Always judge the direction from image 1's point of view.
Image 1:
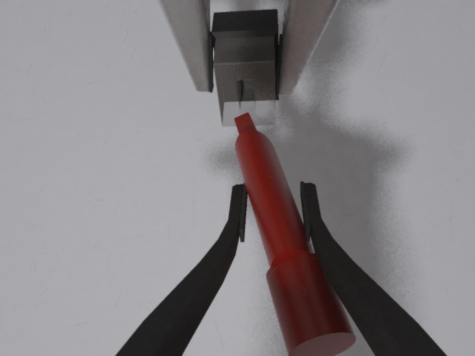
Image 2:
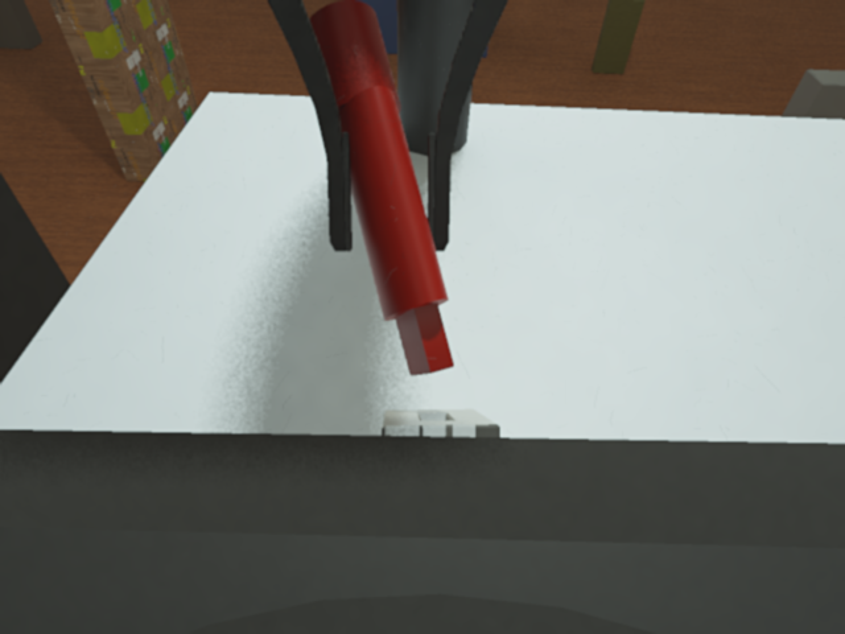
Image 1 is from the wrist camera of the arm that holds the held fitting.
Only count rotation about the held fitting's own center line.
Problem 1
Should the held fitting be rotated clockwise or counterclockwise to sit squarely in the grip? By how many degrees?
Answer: Clockwise, 16°
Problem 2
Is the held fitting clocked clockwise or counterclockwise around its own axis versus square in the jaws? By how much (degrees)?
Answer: Counterclockwise, 16°
